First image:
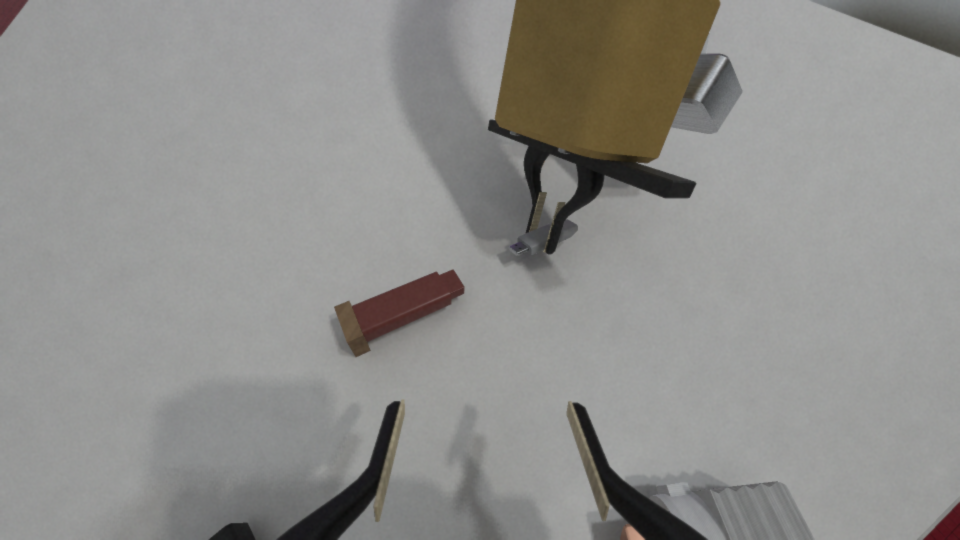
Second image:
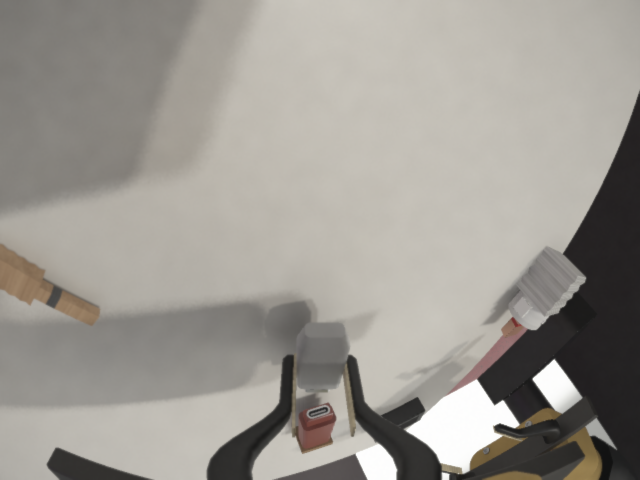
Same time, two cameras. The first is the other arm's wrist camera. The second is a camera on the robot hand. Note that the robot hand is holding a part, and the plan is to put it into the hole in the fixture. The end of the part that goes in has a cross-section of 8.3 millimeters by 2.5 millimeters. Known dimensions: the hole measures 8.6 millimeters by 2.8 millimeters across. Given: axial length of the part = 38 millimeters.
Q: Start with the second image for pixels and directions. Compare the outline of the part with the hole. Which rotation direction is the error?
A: Clockwise

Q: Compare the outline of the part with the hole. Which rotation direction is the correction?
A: Counterclockwise

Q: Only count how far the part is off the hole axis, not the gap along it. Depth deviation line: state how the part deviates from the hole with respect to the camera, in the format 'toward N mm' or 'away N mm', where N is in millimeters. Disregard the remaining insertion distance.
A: toward 2.7 mm

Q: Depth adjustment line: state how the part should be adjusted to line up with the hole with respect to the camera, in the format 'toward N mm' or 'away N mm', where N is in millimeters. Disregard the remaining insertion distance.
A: away 2.7 mm

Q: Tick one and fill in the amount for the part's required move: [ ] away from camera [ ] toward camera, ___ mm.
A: Away from camera, 2.7 mm

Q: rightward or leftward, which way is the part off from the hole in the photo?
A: leftward
